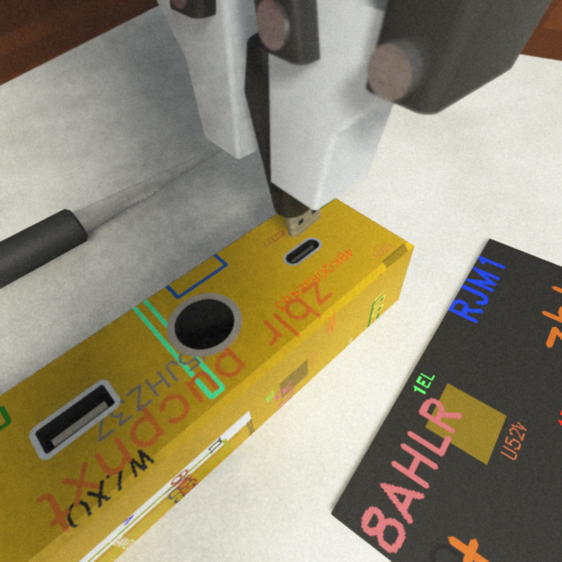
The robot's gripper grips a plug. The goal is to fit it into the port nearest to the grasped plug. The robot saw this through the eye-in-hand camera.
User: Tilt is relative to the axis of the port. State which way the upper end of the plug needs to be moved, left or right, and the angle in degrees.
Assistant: Right, 7 degrees
